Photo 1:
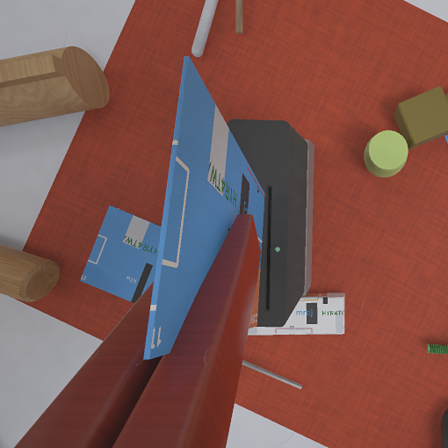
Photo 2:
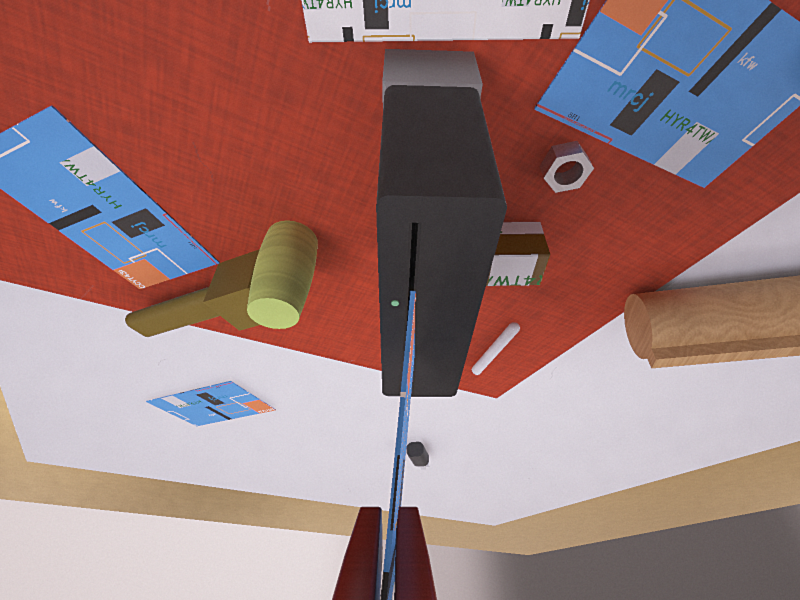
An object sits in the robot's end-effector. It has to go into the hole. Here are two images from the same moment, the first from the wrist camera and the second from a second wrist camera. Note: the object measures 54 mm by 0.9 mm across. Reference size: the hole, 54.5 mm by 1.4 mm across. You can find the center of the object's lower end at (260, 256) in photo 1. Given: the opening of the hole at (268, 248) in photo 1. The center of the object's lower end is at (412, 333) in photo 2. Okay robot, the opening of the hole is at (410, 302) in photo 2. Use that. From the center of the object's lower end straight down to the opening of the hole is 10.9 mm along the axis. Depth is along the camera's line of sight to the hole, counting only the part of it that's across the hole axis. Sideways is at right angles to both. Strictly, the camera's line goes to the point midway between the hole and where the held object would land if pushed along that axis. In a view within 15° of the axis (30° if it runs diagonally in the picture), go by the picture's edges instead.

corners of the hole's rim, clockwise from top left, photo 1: (267, 189), (271, 189), (268, 308), (265, 307)
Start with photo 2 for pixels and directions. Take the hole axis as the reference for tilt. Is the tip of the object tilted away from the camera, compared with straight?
No
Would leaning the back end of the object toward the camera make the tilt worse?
No
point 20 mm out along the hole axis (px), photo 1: (254, 256)
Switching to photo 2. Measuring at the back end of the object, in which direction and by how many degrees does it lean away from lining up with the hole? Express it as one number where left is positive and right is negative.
+6°
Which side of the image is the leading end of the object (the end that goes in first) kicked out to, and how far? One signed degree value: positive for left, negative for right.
-6°
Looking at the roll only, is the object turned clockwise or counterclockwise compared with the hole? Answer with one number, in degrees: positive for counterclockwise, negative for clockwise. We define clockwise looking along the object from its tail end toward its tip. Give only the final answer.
2
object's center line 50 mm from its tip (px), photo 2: (391, 568)
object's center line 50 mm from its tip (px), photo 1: (226, 232)
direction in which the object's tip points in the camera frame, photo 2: [0.09, -0.92, 0.38]
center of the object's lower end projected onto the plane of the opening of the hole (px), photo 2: (412, 299)
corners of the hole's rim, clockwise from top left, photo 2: (411, 228), (418, 228), (409, 354), (405, 354)
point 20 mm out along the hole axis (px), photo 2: (411, 368)
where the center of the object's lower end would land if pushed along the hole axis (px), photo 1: (267, 252)
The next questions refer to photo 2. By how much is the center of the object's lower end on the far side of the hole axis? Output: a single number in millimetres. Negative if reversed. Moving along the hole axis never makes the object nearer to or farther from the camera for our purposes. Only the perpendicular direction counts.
-2
